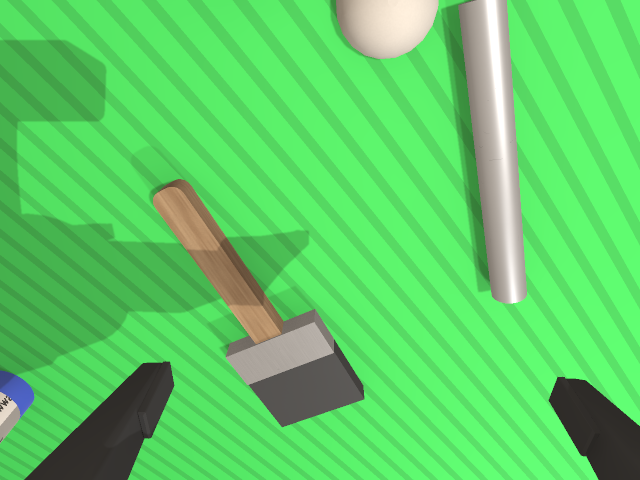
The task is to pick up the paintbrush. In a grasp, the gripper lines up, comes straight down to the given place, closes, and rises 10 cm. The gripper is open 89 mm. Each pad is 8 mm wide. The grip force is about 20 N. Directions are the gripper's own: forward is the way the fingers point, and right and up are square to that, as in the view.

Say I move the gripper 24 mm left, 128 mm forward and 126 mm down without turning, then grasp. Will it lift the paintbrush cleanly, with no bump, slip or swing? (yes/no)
yes

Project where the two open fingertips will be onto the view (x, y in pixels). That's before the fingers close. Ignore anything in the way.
(229, 369) and (365, 375)

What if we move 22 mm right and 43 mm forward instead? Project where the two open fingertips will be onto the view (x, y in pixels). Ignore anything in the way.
(284, 278) and (556, 288)

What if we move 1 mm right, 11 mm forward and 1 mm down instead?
(191, 345) and (536, 358)

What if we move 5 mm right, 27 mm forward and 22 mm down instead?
(227, 362) and (507, 373)

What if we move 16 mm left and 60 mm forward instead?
(186, 249) and (429, 258)

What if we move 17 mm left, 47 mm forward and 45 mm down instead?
(188, 367) and (417, 376)

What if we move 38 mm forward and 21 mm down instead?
(219, 336) and (480, 346)

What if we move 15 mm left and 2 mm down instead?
(112, 376) and (486, 391)
